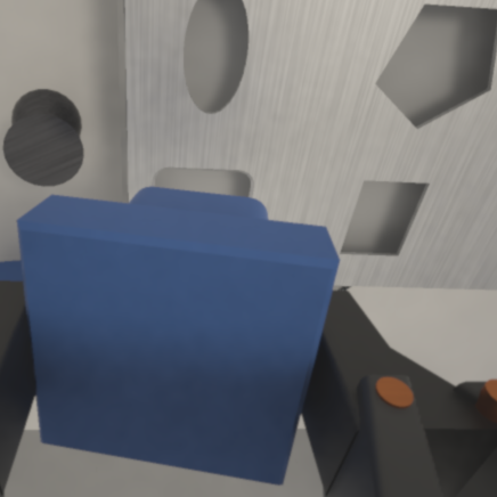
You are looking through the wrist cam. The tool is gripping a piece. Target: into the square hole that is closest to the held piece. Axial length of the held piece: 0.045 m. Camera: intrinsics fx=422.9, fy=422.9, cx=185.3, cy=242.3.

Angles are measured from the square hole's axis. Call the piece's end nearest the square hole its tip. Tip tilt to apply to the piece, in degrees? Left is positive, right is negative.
+9°

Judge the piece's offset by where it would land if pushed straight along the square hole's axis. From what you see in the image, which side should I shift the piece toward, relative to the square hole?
The right

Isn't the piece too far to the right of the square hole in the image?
No

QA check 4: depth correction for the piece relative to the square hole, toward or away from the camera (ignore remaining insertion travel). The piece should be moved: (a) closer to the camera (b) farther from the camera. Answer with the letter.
b

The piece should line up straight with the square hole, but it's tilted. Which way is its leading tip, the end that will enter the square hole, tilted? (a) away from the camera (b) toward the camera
a

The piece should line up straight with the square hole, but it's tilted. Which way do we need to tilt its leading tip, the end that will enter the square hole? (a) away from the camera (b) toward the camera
b
